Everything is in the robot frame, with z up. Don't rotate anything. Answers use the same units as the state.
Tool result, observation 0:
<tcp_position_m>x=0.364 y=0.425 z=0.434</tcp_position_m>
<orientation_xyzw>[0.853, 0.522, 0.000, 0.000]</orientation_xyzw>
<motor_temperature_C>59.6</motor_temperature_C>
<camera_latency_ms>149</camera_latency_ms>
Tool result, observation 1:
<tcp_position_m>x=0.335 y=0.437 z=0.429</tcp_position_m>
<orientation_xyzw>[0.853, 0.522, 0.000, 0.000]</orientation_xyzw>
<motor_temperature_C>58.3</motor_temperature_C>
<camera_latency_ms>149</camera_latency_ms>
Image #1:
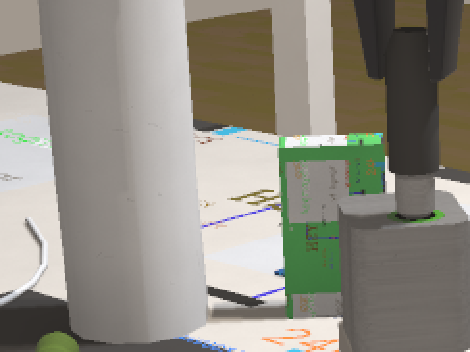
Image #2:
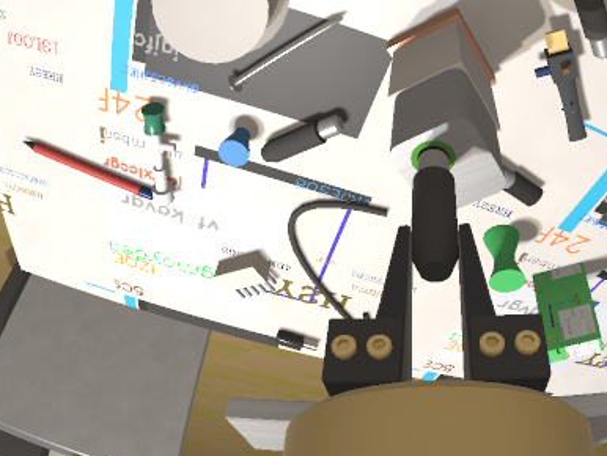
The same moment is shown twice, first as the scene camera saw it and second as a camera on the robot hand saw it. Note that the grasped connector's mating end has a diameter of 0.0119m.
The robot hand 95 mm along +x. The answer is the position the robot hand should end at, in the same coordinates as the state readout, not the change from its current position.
x=0.430 y=0.437 z=0.429
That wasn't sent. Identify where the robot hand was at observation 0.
x=0.364 y=0.425 z=0.434
